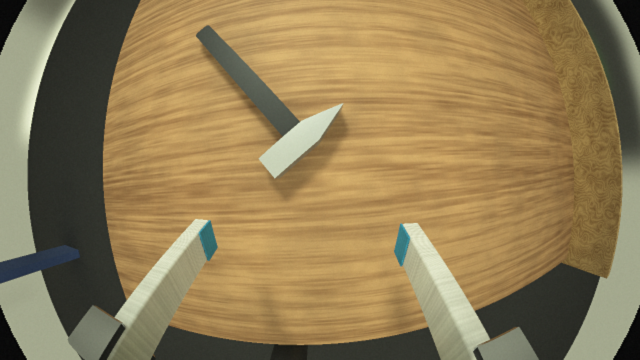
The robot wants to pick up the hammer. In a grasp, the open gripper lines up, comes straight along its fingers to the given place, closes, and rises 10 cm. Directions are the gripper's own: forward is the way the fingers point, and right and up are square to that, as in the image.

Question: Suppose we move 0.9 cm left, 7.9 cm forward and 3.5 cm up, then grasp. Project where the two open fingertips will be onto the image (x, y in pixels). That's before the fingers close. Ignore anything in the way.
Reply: (238, 148) and (362, 147)

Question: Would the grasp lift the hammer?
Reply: Yes

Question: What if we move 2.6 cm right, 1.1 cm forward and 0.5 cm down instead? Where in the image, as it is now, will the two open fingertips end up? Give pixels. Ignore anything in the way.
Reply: (259, 232) and (425, 231)

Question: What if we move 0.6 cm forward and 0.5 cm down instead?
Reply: (220, 235) and (392, 239)
